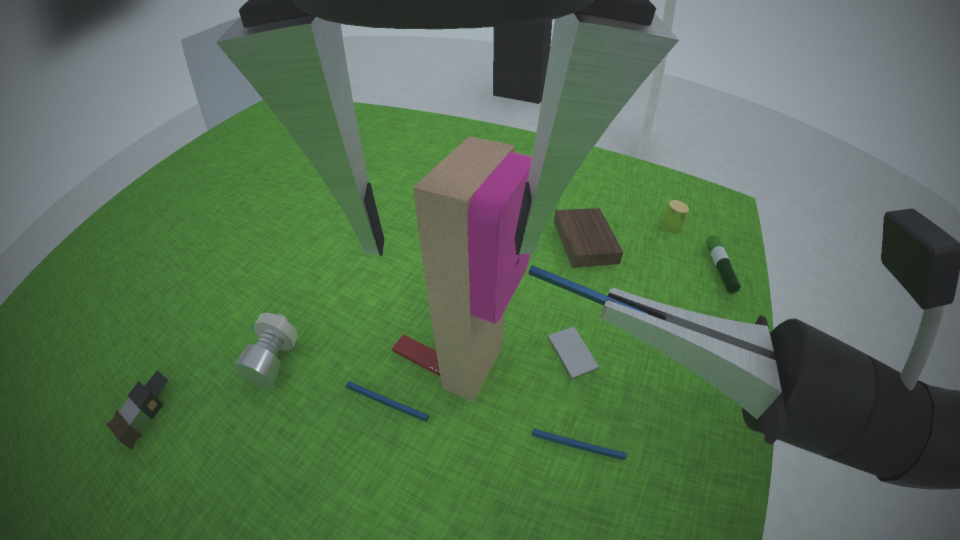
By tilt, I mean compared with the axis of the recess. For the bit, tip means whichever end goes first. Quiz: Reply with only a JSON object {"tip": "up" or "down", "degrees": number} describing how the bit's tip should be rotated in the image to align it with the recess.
{"tip": "down", "degrees": 5}
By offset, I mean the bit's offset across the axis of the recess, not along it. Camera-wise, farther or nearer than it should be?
Farther
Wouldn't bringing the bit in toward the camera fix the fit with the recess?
Yes
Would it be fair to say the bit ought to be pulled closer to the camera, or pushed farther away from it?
pulled
